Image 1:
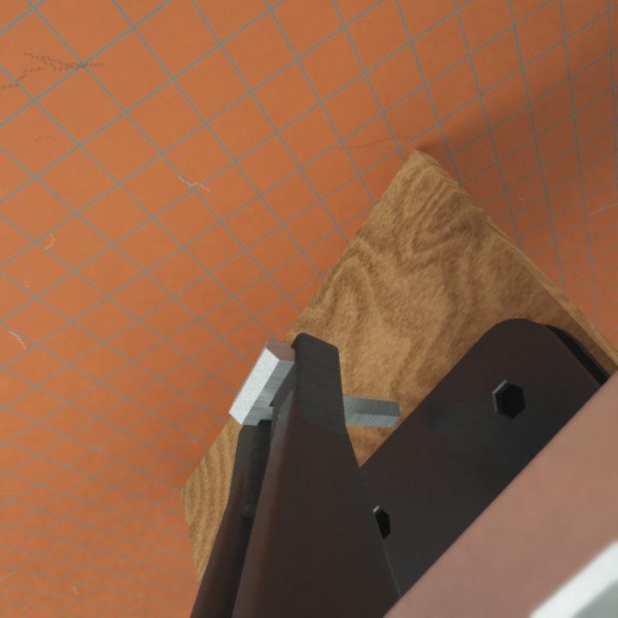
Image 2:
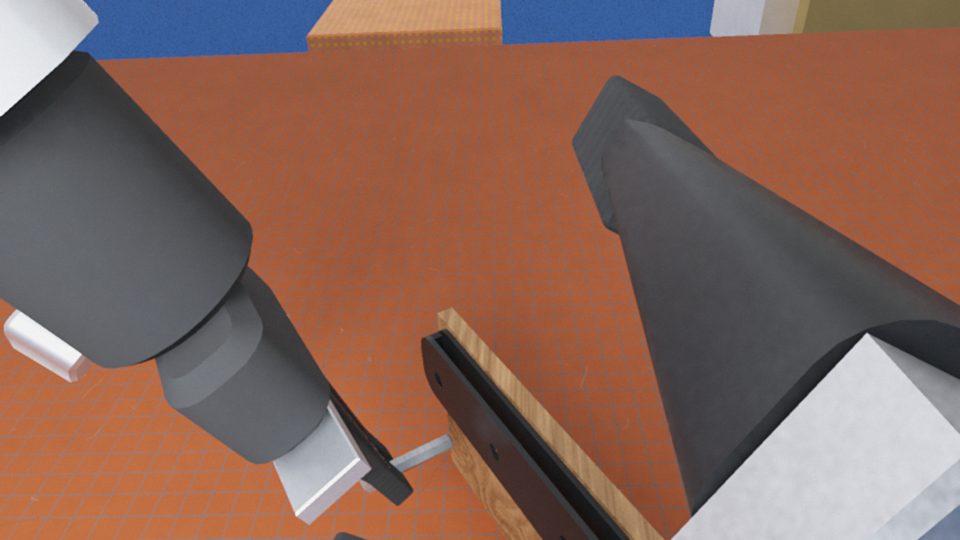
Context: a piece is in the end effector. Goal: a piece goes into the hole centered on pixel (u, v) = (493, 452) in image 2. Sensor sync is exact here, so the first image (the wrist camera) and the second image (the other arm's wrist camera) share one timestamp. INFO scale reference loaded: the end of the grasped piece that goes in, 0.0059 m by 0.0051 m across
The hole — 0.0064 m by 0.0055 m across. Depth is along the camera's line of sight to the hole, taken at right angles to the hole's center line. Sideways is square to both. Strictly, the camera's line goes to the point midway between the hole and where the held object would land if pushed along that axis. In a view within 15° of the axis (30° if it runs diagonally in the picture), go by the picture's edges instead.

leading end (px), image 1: (391, 412)
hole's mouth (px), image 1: (379, 523)
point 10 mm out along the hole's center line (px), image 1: (342, 526)
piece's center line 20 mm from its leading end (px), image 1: (310, 405)
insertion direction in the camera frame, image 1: [0.81, 0.17, 0.56]
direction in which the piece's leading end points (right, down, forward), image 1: [0.81, 0.17, 0.56]
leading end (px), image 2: (450, 441)
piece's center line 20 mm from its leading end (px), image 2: (400, 465)
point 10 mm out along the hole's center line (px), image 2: (468, 465)
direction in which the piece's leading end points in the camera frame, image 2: [0.86, -0.33, 0.39]
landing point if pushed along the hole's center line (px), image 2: (464, 434)
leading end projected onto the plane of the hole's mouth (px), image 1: (413, 414)

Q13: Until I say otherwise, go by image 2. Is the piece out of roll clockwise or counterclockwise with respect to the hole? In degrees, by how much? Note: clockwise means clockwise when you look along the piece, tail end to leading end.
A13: 5° counterclockwise

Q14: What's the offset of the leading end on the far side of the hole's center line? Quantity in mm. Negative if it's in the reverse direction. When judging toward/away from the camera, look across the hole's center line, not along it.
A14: 22.2

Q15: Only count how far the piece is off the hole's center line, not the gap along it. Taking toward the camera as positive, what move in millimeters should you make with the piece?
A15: 22.2 mm

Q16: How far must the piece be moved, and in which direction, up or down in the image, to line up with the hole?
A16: 10.1 mm down

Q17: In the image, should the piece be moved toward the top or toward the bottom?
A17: Bottom

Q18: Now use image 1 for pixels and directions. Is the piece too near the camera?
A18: Yes

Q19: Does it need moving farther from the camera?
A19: Yes.
